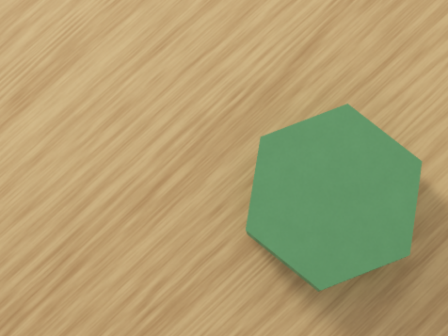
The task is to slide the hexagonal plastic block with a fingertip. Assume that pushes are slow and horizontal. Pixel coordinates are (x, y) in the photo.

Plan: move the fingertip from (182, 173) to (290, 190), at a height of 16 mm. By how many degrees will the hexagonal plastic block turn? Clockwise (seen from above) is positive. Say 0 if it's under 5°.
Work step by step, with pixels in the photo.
In the photo, it goes mostly right.
The center of mass is at (332, 198).
The push's line passes through the center of mass.
Pushing right, through the center of mass, slides it with almost no turn.
Answer: 0
